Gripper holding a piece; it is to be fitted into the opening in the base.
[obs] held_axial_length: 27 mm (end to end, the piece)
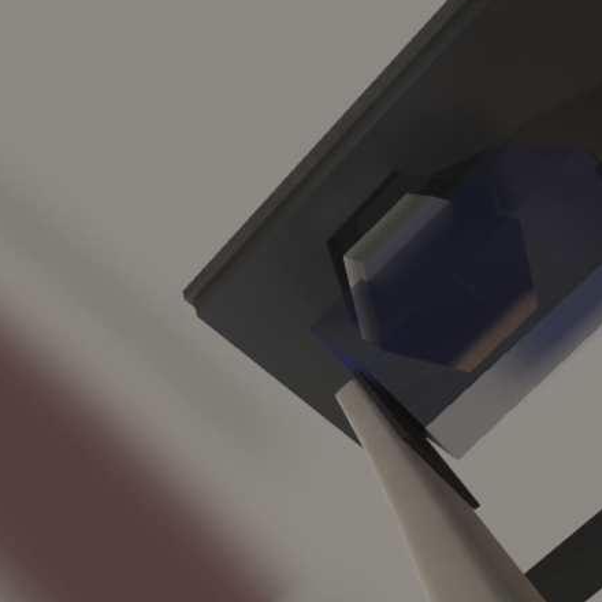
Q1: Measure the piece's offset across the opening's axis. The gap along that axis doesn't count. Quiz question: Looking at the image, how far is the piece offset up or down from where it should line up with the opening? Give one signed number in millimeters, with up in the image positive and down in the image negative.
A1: -1.5 mm

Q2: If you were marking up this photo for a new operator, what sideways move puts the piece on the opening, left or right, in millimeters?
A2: Right, 1.5 mm

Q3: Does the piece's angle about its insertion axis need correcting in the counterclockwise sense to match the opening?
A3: Yes.

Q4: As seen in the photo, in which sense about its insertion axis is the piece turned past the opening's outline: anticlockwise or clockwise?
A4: clockwise

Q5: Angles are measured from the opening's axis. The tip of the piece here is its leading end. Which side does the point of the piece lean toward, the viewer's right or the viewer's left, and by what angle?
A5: The viewer's left, 5°

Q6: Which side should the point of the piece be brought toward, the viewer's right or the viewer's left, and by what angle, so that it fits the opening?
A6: The viewer's right, 5°

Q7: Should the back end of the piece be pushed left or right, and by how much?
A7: Left, 5°

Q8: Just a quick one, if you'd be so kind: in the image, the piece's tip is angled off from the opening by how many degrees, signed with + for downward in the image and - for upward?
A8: +10°

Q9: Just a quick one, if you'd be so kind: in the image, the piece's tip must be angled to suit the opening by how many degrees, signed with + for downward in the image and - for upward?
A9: -10°

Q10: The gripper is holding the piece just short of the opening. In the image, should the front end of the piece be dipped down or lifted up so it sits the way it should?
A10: up
